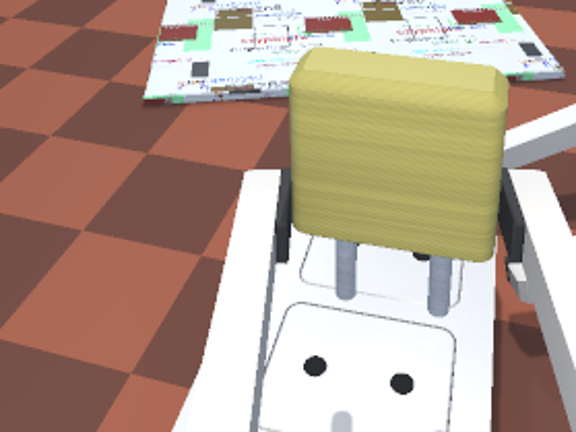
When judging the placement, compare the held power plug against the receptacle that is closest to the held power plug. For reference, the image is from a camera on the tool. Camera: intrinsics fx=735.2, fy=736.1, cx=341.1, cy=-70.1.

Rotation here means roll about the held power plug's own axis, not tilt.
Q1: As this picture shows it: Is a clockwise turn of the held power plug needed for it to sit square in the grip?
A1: no
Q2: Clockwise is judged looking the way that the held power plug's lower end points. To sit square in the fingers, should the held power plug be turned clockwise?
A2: no
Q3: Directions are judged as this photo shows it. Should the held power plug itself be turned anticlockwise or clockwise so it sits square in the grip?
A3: anticlockwise
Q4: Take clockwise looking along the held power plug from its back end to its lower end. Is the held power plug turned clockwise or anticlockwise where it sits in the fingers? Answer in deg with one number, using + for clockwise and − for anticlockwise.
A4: 12.5
